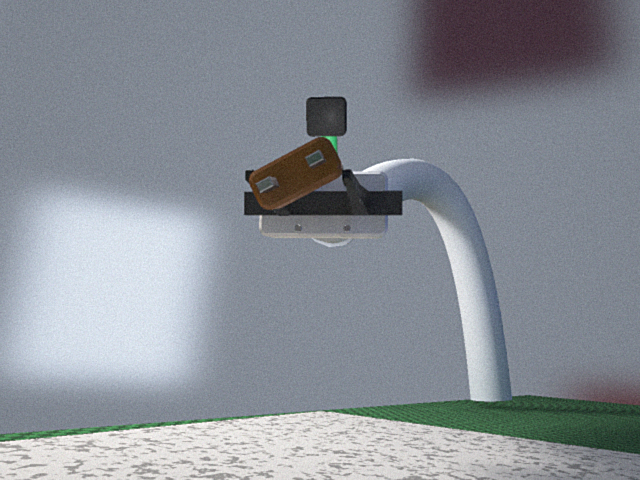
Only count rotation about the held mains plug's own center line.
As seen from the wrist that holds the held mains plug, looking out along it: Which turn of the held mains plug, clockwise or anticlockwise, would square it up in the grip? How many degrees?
anticlockwise, 27°

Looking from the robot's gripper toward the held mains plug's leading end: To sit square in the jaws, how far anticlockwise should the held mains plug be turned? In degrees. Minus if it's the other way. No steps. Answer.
+27
